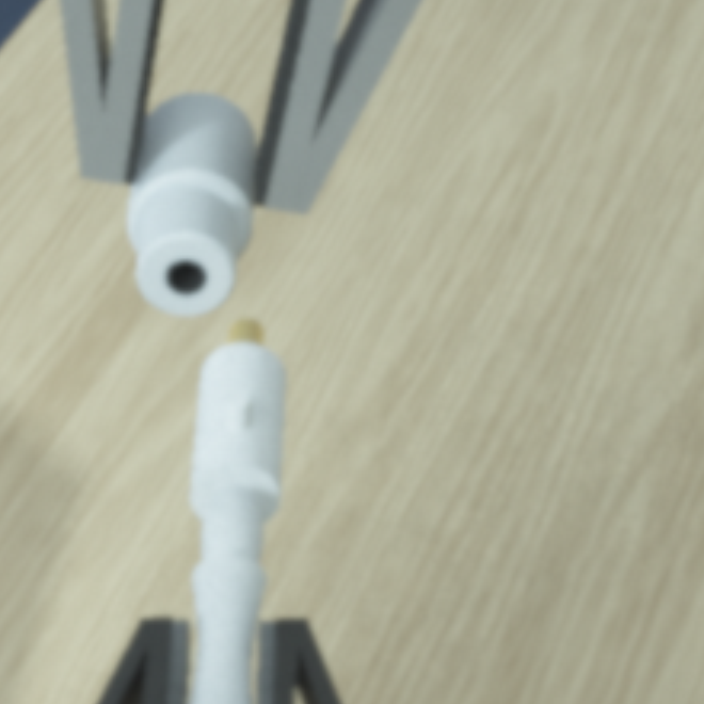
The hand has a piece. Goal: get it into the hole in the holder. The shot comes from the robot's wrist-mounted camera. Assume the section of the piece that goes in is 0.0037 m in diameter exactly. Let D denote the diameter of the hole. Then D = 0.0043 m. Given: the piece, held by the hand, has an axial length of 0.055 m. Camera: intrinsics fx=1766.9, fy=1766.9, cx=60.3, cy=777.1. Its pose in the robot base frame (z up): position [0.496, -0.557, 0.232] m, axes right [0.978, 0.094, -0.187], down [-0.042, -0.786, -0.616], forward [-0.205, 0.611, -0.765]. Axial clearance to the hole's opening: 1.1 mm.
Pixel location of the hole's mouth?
[185, 277]

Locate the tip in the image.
[246, 332]

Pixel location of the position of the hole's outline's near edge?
[186, 259]

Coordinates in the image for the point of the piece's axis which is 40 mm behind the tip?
[227, 615]

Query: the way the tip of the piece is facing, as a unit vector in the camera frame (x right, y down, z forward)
[0.11, -0.78, 0.61]

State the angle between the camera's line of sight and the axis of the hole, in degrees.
36°

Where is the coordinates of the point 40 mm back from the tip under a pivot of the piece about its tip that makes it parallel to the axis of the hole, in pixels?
[233, 615]

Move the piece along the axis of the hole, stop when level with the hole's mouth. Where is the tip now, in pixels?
[247, 326]

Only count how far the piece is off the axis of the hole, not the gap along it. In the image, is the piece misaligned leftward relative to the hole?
No

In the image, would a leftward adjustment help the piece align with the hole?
Yes

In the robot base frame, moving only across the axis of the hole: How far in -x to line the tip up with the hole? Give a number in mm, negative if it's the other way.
5

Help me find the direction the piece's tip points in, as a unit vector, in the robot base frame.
[0.01, 1.00, 0.00]

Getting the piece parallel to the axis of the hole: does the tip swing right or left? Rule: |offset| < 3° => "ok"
ok

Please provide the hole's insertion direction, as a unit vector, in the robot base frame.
[0.00, 1.00, 0.00]

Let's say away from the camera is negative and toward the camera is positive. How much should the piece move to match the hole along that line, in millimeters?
+6 mm

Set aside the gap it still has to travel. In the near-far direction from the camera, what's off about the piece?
It's too far from the camera.
